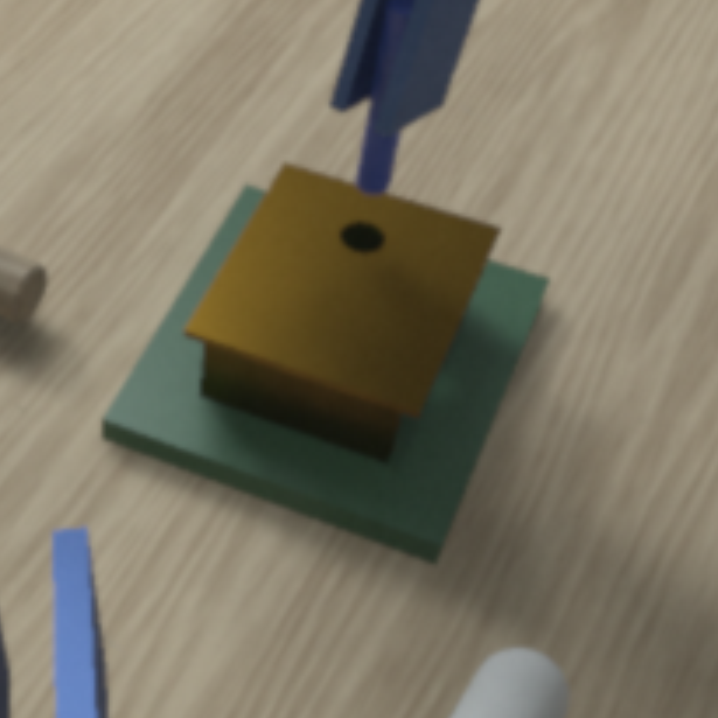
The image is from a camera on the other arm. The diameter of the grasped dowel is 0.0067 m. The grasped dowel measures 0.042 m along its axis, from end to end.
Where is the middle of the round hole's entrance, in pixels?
(362, 237)
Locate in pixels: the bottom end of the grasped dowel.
(372, 185)
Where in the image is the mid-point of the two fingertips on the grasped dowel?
(385, 108)
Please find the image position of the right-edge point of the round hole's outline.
(385, 241)
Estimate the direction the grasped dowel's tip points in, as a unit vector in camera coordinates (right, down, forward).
[0.03, 0.63, 0.77]
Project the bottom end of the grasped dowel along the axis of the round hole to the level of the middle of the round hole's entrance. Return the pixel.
(362, 234)
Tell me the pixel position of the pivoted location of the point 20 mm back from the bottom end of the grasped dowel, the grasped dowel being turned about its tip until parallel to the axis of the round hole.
(388, 103)
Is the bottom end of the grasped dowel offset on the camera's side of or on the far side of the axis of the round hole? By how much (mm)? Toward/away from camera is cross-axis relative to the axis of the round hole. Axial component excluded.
0.9 mm to the far side
